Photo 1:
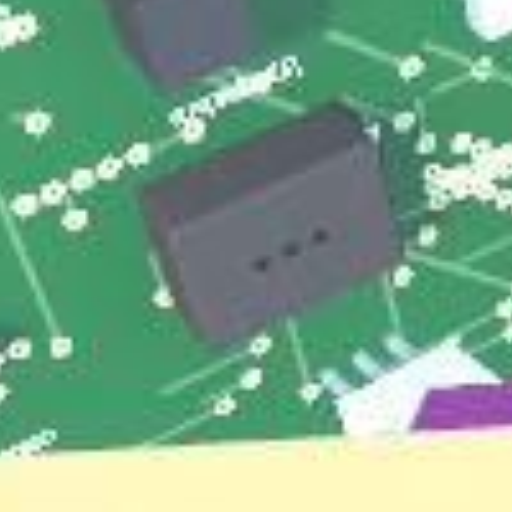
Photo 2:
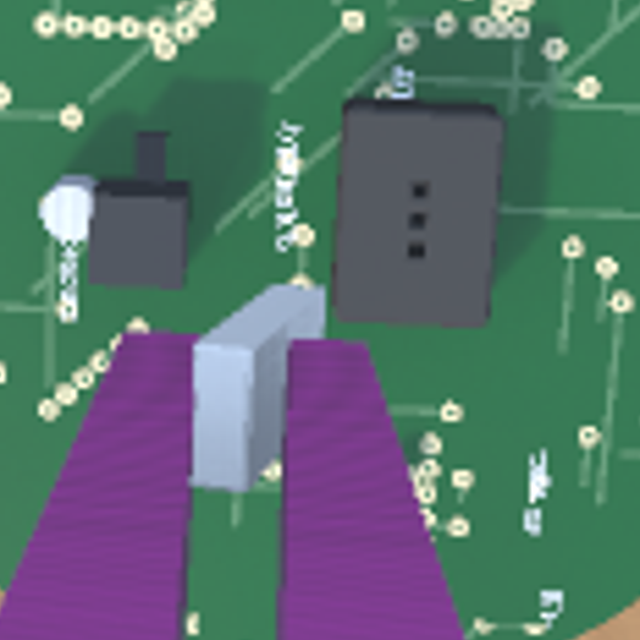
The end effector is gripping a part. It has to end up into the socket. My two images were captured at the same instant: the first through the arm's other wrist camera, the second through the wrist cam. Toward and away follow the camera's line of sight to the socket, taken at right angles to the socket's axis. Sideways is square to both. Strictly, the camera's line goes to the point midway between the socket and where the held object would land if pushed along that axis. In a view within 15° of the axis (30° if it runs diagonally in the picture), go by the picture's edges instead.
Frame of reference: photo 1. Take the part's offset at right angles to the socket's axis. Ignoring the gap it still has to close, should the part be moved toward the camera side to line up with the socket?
No

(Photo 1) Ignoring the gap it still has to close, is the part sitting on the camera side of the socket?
Yes

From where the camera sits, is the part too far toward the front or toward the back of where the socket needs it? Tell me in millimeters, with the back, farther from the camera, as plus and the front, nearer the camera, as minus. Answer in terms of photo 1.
-9.6 mm

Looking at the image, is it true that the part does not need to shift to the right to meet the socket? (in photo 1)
No

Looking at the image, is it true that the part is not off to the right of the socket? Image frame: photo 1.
Yes

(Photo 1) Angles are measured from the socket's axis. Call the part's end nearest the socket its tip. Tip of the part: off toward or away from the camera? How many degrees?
Away, 12°
